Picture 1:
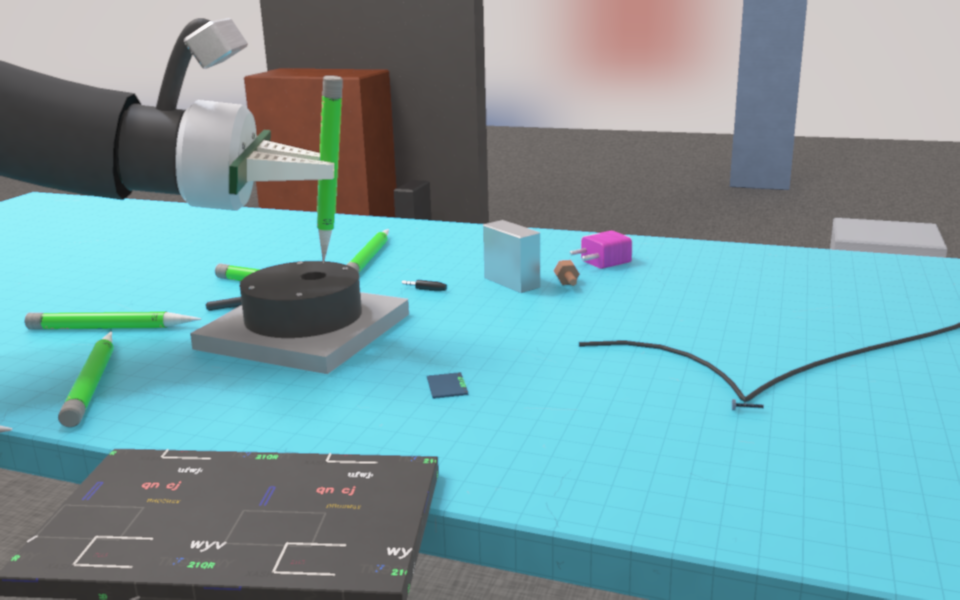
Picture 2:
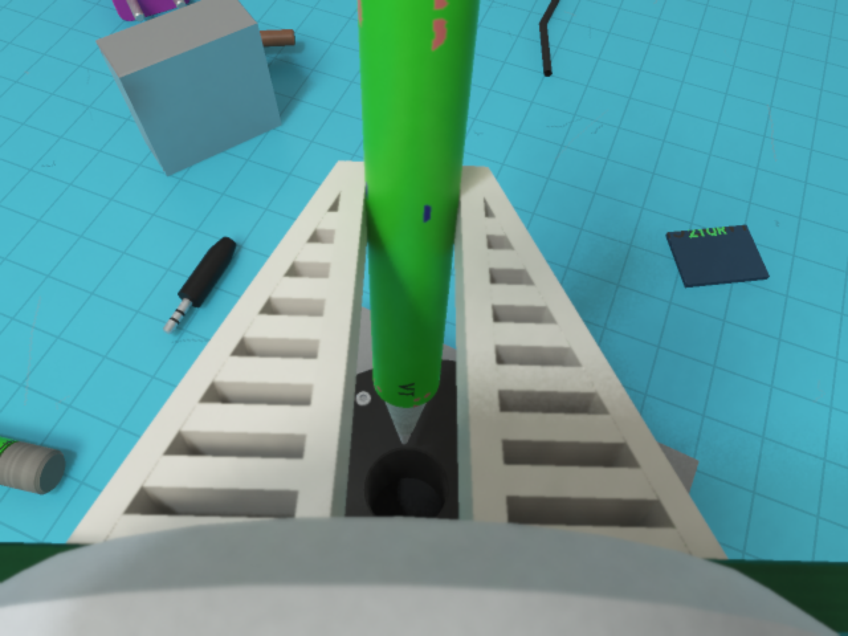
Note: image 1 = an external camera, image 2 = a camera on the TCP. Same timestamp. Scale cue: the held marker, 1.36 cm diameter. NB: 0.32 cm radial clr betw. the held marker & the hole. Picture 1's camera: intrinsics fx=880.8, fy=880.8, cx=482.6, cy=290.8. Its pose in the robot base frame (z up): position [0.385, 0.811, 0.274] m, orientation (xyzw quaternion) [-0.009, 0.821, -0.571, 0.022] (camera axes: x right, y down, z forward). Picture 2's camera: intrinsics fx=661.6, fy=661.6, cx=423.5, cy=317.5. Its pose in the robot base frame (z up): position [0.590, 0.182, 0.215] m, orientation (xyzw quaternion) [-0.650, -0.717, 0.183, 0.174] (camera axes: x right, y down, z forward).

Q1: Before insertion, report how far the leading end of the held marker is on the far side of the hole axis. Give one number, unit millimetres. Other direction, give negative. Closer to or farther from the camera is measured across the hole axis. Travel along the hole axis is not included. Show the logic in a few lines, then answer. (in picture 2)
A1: Picture 2: lower end at x=404, y=441, hole at x=406, y=488
Picture 1: lower end at x=323, y=262, hole at x=313, y=275
Let g be the gap along the axis, d the offset away from picture 2's camera, and s the offset to the right in picture 2
s ≈ 0.0 mm
In picture 2 it looks 10.8 mm out along the axis: 0.26 g + 0.97 d = 10.8
In picture 1 it looks 9.3 mm out along the axis: 0.95 g - 0.03 d - 0.32 s = 9.3
Solving: g = 10.1 mm, d = 8.4 mm
Answer: +8.4
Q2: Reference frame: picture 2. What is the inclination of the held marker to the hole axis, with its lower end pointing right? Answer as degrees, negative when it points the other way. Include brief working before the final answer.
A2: Lower end at x=404, y=441
50 mm back along its center line: x=408, y=314
If it were straight, that would be at x=400, y=347
The difference has a component of 10.0 px right
At about 5.68 px/mm, that's 10.0 / 5.68 = 1.8 mm
Its rear end leans asin(1.8 / 50) = 2° that way, so its lower end points left
Answer: -2
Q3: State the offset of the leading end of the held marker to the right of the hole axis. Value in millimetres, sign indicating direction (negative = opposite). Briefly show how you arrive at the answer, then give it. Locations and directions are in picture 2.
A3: Lower end at x=404, y=441, hole at x=406, y=488
Gap along the axis ≈ 10.0 mm
Pushed straight in, it lands at x=404, y=454
Its miss has a component of 0.1 px left
Scale that way ≈ 4.01 px/mm
Offset = 0.1 / 4.01 = 0.0 mm
Answer: 0.0
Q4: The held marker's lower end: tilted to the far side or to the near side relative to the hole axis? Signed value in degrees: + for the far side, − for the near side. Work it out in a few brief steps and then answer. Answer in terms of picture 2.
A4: If it were straight, the held marker would be seen about 19° from end-on
It's seen about 27° from end-on
Its rear end leans 27 - 19 = 8° to the far side, so its lower end points to the near side
Answer: -8
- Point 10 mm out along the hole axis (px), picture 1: x=312, y=263
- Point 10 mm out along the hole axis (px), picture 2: x=406, y=476
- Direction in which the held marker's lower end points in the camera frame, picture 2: [-0.04, 0.61, 0.80]
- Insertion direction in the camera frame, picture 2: [-0.01, 0.49, 0.87]
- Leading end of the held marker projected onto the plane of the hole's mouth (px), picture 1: x=324, y=274
